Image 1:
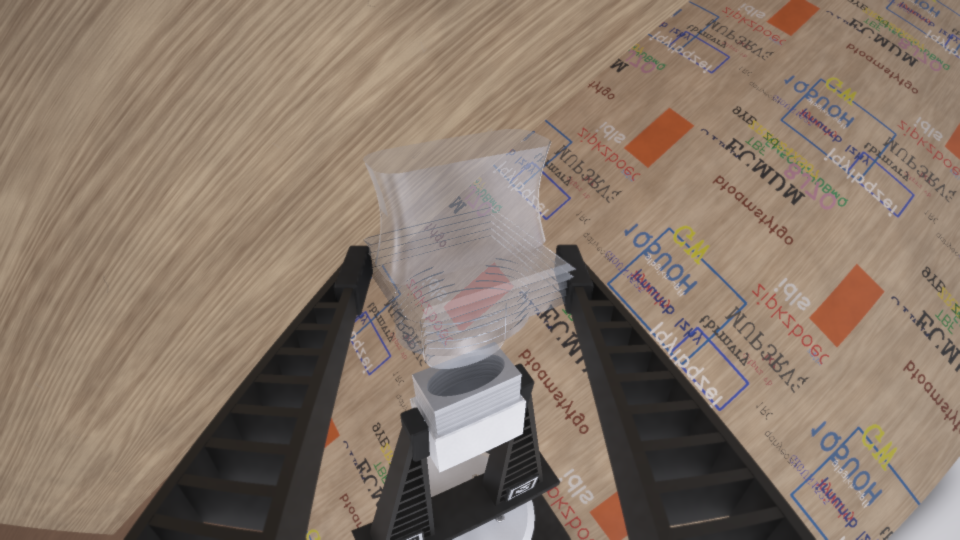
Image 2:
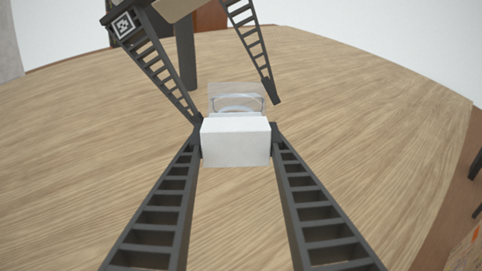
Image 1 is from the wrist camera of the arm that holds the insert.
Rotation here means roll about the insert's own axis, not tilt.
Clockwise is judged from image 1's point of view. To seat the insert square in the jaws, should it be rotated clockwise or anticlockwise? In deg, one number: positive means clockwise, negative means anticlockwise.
27
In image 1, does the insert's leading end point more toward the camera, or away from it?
away
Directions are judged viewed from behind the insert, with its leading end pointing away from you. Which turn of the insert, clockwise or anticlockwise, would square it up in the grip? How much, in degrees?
27° clockwise
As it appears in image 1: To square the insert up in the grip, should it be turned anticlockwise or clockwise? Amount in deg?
27° clockwise
